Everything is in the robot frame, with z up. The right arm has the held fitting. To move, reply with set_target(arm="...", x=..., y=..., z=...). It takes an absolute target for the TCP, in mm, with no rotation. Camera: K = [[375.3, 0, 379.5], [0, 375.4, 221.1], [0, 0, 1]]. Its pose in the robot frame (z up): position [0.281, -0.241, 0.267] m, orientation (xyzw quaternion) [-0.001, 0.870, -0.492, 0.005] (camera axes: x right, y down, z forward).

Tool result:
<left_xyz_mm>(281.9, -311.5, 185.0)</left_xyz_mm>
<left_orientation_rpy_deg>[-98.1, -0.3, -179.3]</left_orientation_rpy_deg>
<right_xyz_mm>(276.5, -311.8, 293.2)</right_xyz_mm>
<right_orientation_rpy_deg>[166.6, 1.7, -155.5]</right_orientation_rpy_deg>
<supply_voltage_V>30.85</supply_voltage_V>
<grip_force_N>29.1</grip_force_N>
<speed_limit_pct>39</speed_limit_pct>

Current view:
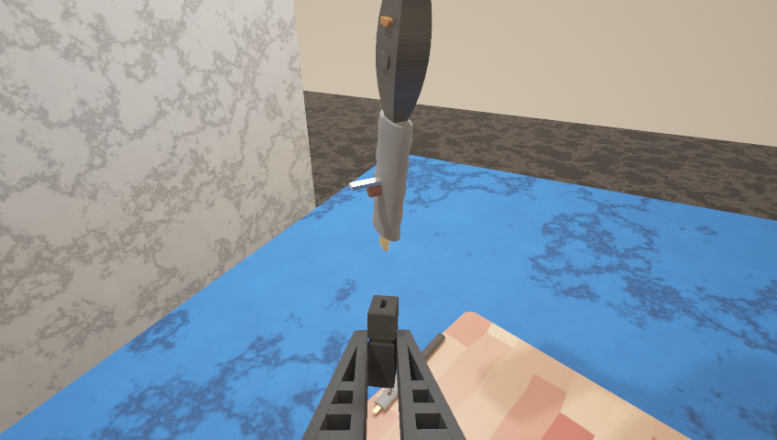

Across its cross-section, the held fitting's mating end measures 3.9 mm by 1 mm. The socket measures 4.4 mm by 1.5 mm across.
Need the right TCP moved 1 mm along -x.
set_target(arm="right", x=275.5, y=-311.8, z=293.2)

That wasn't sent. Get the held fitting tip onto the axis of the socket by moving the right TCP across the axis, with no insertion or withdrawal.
set_target(arm="right", x=276.5, y=-311.8, z=293.2)
